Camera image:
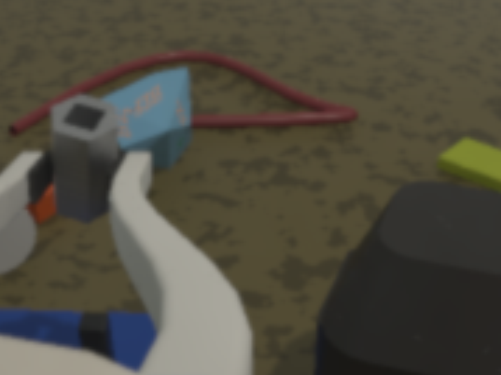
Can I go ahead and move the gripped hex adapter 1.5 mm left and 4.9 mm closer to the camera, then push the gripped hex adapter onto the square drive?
Not yet. Swing the gripped hex adapter's top 5° left and 15° farther from the camera, pivoting on its leading end. Twist it 13° counterclockwise, as seen from its top. Then make that move, and slide it straight on.
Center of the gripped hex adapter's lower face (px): [83, 200]
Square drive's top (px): [93, 319]
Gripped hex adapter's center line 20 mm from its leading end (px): [84, 127]
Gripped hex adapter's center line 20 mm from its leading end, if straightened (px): [73, 114]
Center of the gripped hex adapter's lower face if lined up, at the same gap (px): [77, 213]
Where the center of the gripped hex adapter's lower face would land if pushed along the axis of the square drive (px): [97, 305]
